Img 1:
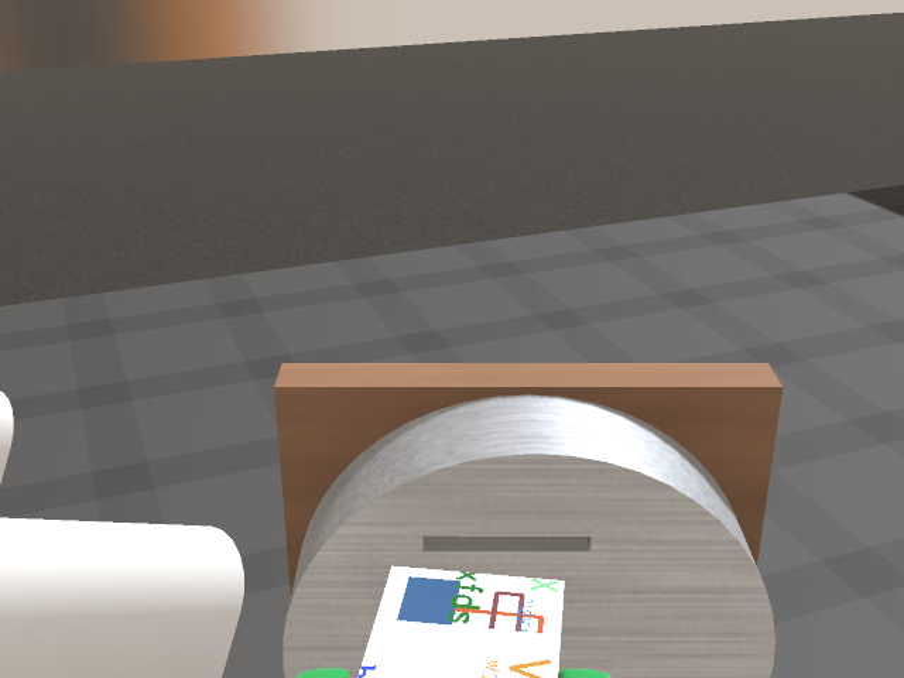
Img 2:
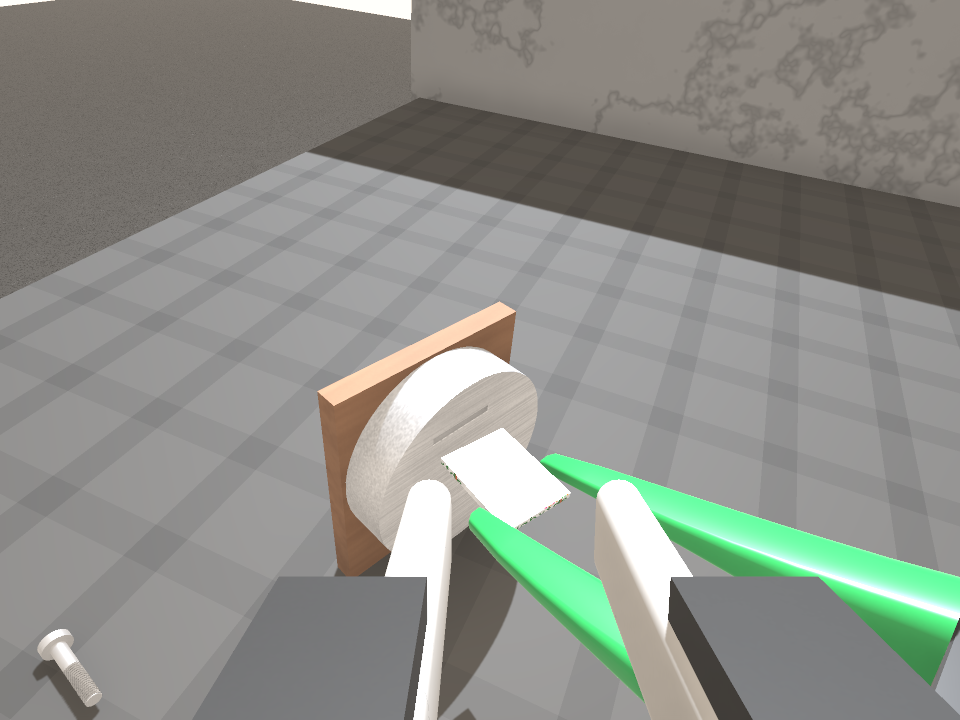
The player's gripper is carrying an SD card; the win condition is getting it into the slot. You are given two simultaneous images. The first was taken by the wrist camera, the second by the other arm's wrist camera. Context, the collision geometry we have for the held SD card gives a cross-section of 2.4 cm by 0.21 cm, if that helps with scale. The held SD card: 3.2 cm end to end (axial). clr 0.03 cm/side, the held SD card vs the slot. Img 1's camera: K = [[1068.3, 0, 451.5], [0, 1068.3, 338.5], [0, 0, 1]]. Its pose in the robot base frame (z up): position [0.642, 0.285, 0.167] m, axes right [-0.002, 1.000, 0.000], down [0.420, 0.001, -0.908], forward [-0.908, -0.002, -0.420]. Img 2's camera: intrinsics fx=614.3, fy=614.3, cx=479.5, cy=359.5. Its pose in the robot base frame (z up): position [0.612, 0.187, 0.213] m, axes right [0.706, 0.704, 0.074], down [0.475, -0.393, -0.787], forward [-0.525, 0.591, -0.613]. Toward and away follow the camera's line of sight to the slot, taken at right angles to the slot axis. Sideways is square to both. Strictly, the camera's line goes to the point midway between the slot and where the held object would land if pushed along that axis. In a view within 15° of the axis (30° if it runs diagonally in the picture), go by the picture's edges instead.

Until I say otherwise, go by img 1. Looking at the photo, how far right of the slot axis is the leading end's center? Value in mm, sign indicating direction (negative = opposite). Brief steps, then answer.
Leading end at [477, 578], slot at [506, 545]
Gap along the axis ≈ 9.3 mm
Pushed straight in, it lands at [476, 538]
Its miss has a component of 30.4 px left
Scale that way ≈ 6.81 px/mm
Offset = 30.4 / 6.81 = 4.5 mm
Answer: -4.5

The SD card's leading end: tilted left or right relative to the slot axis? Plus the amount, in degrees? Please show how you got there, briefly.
Leading end at [477, 578]
10 mm back along its center line: [468, 626]
If it were straight, that would be at [478, 626]
The difference has a component of 10.3 px left
At about 7.67 px/mm, that's 10.3 / 7.67 = 1.3 mm
Its tail end leans asin(1.3 / 10) = 7° that way, so its leading end points right
Answer: right, 7°

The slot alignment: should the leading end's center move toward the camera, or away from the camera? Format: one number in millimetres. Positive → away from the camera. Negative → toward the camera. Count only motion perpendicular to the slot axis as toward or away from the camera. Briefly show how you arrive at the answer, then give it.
Img 1: leading end at [477, 578], slot at [506, 545]
Img 2: leading end at [472, 444], slot at [461, 424]
Let g be the gap along the axis, d the offset away from img 1's camera, and s the offset to the right in img 1
s ≈ -4.5 mm
In img 1 it looks 4.3 mm out along the axis: 0.59 g + 0.81 d + 0.02 s = 4.3
In img 2 it looks 6.3 mm out along the axis: 0.87 g + 0.41 d + 0.27 s = 6.3
Solving: g = 9.3 mm, d = -1.3 mm
Answer: 1.3
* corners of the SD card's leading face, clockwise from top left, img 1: [392, 565], [564, 579], [563, 592], [392, 577]
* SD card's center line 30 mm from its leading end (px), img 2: [535, 508]
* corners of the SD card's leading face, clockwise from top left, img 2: [440, 457], [502, 427], [501, 431], [440, 462]
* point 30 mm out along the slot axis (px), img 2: [530, 477]
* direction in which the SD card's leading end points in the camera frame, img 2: [-0.60, -0.53, 0.60]
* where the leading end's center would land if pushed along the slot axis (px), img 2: [451, 428]

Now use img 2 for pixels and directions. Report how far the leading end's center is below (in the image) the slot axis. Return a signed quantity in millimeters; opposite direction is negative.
3.0

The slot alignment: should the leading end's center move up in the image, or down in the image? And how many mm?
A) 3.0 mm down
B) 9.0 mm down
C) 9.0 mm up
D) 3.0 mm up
D

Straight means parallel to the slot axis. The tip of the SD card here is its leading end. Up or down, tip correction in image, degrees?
Down 6°

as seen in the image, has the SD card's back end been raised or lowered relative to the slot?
it's been lowered.
